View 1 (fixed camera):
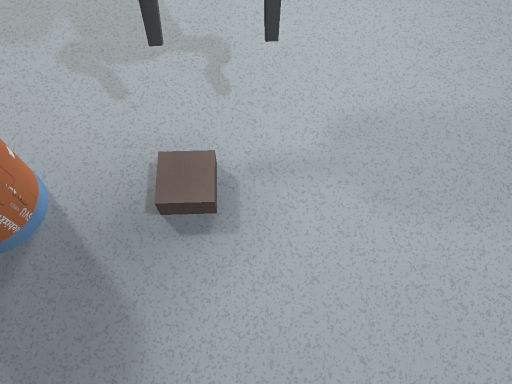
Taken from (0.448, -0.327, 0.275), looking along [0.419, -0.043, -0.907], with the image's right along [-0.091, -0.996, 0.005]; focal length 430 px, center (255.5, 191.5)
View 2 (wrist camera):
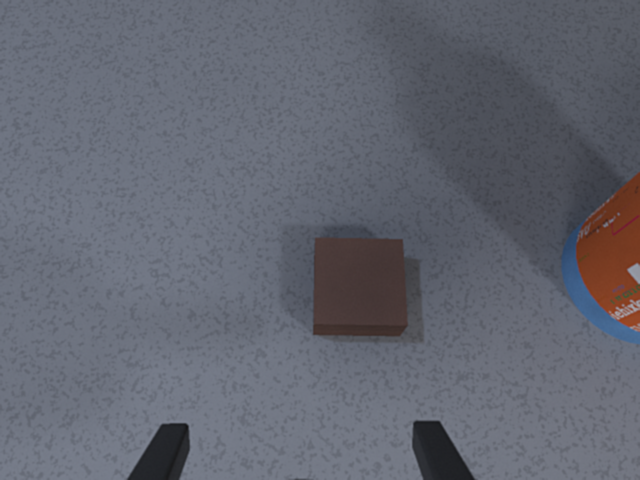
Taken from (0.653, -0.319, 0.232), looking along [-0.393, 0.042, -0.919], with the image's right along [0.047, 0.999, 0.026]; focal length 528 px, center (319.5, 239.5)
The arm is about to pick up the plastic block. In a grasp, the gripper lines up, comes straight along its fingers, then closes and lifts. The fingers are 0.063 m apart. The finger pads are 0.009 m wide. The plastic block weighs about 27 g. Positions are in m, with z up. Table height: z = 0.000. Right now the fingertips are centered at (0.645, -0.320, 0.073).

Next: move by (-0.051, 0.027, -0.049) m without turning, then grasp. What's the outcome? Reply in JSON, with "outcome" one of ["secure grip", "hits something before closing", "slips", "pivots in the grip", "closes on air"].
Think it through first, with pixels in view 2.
Open fingertips: (288, 306) and (441, 305)
Their height above the table: 0.024 m
Way in: clear.
Between the pads: nothing. They close 0.002 m short of it.
Answer: {"outcome": "closes on air"}

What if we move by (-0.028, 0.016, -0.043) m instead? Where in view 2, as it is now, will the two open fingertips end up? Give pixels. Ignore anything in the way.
(258, 361) and (424, 360)

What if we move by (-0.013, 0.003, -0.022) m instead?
(214, 398) and (403, 396)

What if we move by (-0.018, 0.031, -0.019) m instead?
(299, 377) and (487, 375)

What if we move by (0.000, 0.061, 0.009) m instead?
(410, 425) and (638, 422)
